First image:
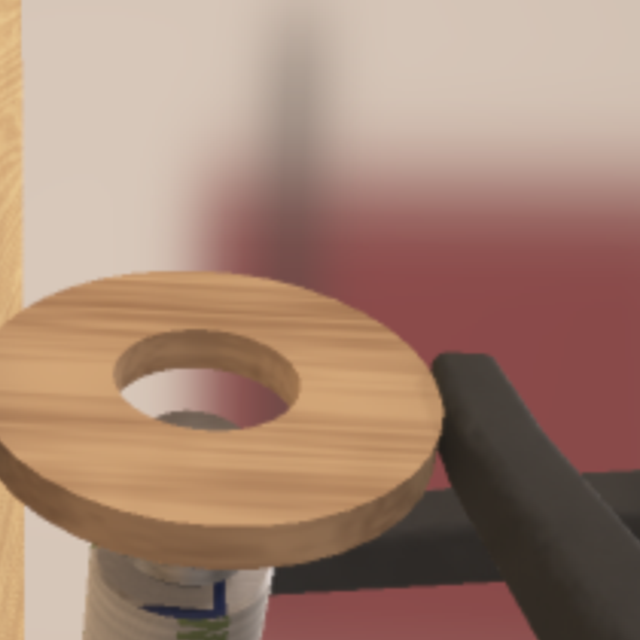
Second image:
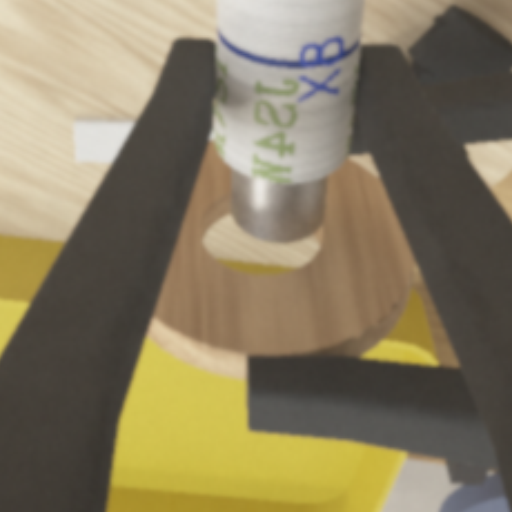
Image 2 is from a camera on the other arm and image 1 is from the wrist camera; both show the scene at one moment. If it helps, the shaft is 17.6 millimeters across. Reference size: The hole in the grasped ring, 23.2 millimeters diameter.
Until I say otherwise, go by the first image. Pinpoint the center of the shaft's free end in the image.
(196, 440)

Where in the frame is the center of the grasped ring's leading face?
(203, 417)

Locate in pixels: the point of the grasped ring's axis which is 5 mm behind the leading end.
(205, 383)

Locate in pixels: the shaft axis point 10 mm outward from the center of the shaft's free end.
(205, 372)

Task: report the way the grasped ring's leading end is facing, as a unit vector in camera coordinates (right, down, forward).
[-0.02, 0.89, 0.46]

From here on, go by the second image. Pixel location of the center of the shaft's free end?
(277, 218)

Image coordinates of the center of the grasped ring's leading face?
(261, 228)

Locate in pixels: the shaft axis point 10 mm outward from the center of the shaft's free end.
(274, 259)

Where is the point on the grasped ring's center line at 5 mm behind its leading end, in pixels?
(260, 247)

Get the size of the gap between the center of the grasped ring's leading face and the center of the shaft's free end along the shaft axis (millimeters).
2 mm

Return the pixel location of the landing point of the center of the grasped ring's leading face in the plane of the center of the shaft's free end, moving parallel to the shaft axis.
(261, 221)

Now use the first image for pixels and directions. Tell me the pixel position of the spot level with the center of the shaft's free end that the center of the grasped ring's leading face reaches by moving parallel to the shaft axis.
(201, 428)

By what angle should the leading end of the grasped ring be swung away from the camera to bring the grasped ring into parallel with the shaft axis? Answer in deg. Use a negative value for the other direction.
-1.3

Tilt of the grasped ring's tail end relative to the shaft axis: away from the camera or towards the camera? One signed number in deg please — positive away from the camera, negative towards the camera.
-1.3

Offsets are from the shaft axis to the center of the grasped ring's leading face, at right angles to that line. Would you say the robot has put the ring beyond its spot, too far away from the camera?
Yes

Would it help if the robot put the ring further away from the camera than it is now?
No
